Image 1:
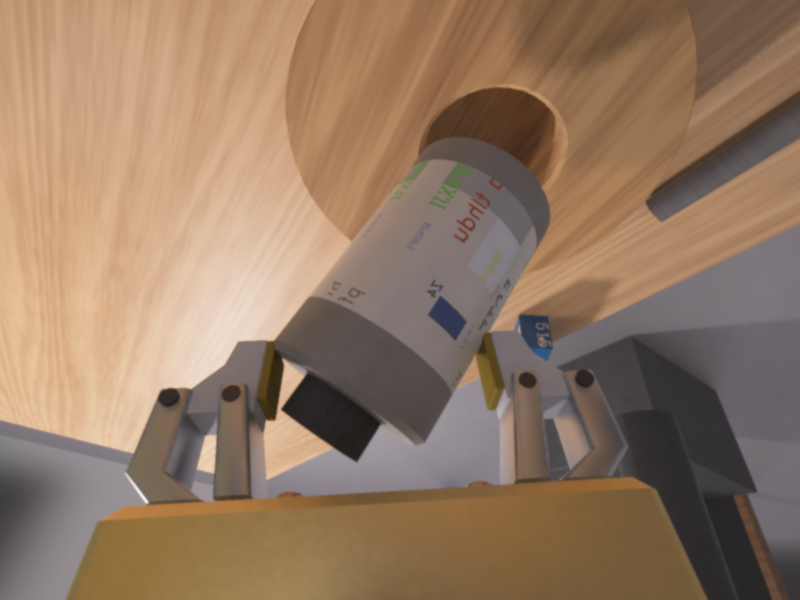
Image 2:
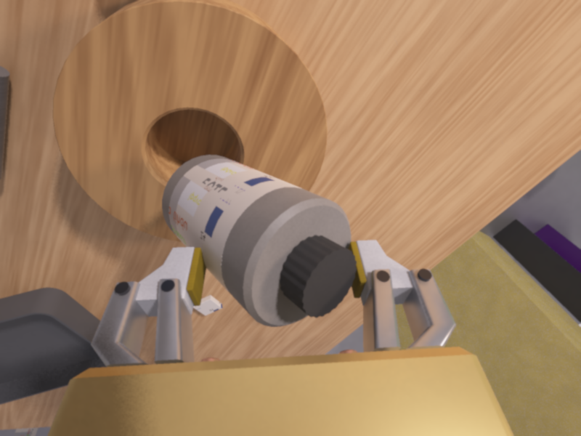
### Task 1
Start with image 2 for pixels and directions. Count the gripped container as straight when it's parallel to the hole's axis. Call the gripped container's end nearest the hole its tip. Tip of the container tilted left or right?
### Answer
Left
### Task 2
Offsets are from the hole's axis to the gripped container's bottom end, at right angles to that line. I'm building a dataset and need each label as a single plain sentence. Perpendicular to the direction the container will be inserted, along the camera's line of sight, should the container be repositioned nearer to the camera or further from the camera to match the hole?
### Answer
It should be repositioned nearer to the camera.
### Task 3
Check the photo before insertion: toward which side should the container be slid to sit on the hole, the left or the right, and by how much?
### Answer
The left, 7.4 mm
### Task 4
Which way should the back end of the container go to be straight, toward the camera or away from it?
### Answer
Away from the camera, by 19.5°.
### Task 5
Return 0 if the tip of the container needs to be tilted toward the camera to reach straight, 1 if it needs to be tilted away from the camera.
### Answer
0
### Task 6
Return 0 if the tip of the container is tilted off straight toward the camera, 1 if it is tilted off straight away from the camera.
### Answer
1
